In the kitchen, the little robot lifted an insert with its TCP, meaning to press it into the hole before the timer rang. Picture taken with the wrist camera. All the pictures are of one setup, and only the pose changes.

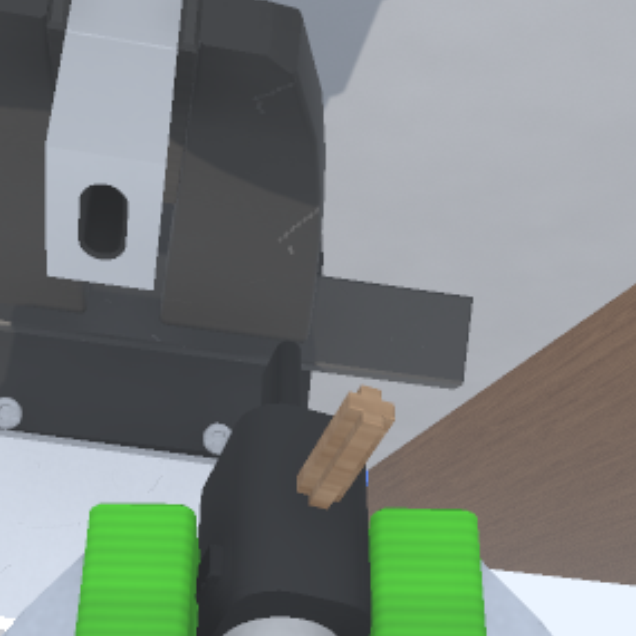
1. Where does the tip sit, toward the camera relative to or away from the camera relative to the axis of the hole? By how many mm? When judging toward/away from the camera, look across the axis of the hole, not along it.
away, 12 mm
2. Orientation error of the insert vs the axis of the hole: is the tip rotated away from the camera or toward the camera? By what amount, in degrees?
away, 2 degrees
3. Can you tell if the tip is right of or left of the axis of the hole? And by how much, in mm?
right, 14 mm
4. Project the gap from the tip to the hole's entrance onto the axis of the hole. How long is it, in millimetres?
0 mm

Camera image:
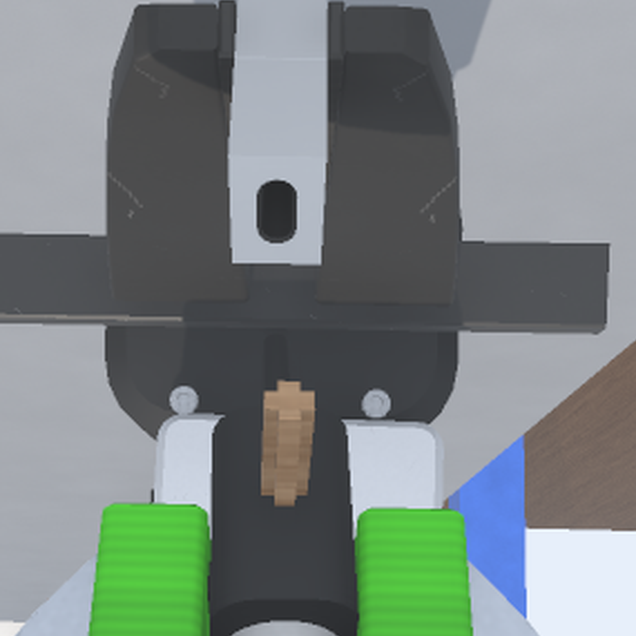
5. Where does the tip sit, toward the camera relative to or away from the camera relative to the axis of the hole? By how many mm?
away, 2 mm
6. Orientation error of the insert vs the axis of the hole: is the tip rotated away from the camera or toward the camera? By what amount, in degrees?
away, 1 degree
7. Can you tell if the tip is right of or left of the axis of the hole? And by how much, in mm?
0 mm
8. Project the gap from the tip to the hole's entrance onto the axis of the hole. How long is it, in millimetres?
15 mm

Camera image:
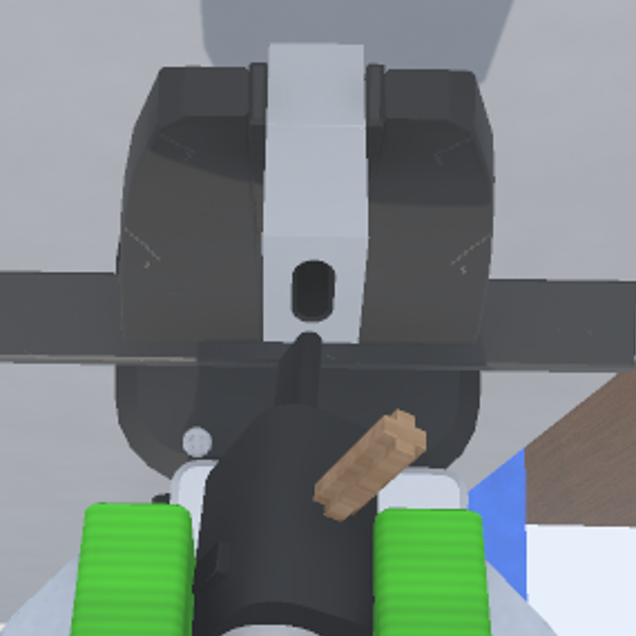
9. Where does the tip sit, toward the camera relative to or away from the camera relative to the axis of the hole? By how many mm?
away, 3 mm
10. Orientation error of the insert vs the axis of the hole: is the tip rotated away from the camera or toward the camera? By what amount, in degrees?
toward, 1 degree
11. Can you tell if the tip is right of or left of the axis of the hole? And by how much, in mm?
left, 1 mm
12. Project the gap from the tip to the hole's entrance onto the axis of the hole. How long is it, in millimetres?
4 mm

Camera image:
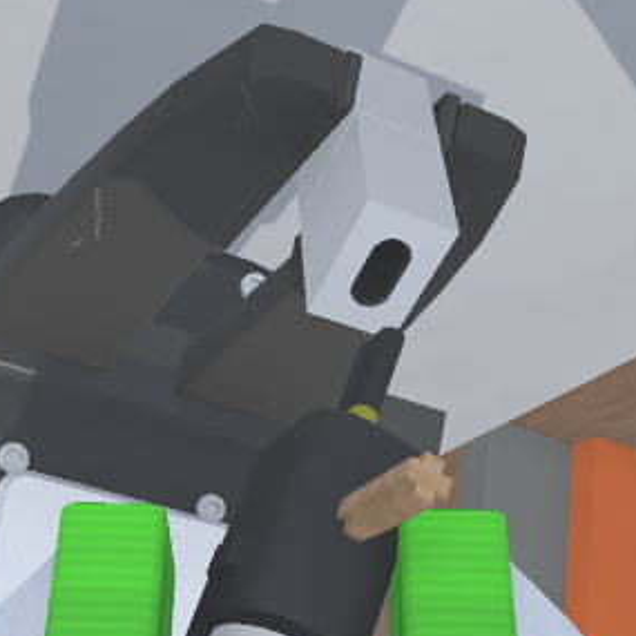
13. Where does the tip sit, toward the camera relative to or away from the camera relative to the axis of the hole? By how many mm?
away, 1 mm
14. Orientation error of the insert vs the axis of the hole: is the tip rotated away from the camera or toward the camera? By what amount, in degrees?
toward, 10 degrees
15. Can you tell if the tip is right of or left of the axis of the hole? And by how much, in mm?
left, 1 mm
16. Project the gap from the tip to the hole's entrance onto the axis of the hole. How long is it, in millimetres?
7 mm

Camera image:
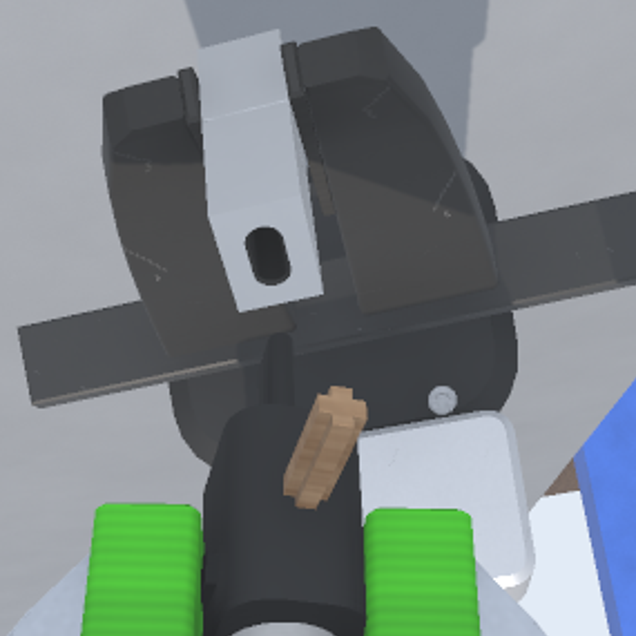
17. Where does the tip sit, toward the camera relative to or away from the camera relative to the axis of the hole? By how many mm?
toward, 2 mm
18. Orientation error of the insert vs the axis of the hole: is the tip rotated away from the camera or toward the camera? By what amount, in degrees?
toward, 1 degree
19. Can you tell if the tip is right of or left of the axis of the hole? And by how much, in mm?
0 mm
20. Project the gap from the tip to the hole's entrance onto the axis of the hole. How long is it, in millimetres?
14 mm

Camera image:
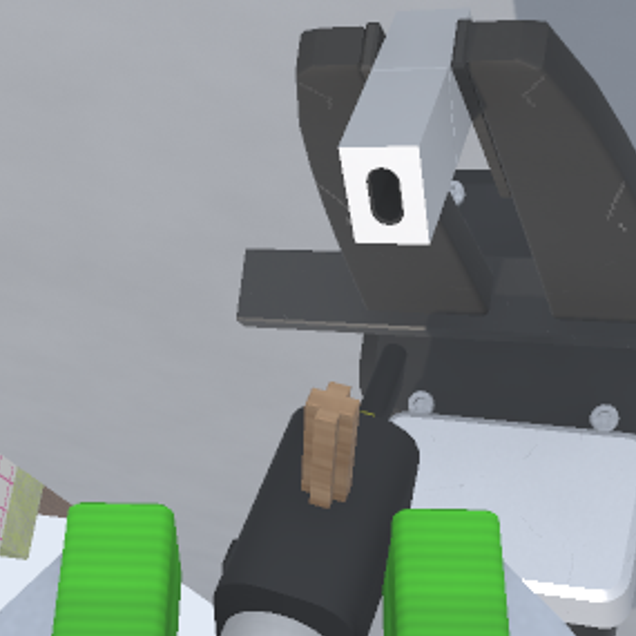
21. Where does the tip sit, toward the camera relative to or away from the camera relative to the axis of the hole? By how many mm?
toward, 10 mm
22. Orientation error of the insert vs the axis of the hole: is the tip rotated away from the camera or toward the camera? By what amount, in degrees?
toward, 1 degree
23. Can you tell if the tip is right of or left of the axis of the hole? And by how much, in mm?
right, 6 mm
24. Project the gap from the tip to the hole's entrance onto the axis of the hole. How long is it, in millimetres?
30 mm

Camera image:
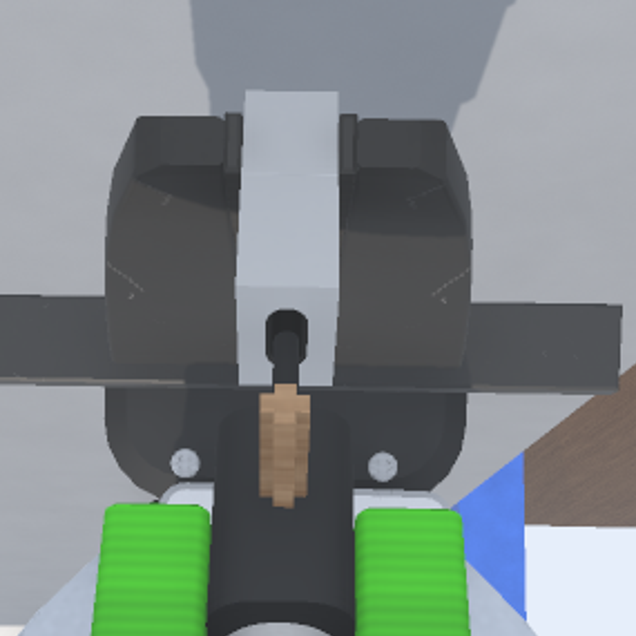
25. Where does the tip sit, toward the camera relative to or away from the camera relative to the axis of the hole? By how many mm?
0 mm
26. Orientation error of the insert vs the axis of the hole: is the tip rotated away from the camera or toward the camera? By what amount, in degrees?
0 degrees
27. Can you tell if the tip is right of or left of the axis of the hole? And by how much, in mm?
0 mm
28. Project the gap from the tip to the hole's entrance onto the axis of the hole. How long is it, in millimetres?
2 mm

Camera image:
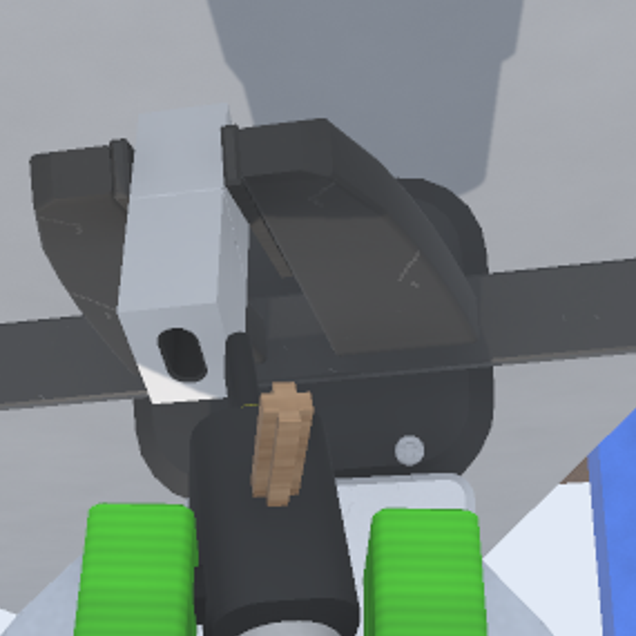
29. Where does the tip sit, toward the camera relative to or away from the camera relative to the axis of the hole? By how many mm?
toward, 2 mm
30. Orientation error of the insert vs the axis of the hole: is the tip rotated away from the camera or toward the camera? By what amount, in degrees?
away, 2 degrees
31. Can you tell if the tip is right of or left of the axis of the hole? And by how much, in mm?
right, 4 mm
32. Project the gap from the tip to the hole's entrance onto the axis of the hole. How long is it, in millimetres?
1 mm
